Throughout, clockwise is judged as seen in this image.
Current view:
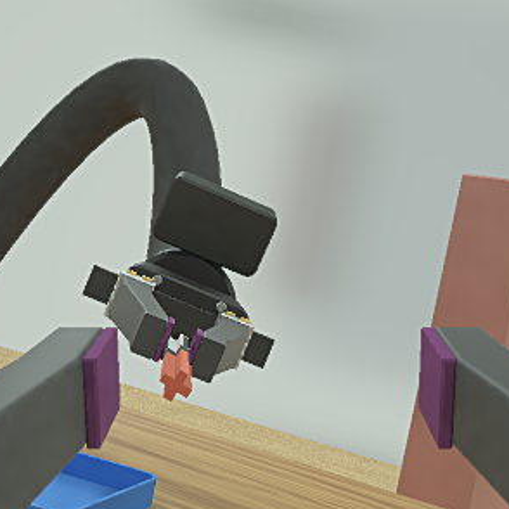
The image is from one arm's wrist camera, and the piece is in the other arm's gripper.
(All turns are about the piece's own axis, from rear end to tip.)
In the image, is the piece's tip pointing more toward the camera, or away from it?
Toward
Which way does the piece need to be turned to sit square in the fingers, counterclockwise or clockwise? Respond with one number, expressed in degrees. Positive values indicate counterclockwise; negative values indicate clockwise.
10
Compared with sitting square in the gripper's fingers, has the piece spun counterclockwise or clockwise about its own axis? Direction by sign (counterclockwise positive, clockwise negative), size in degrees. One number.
-10
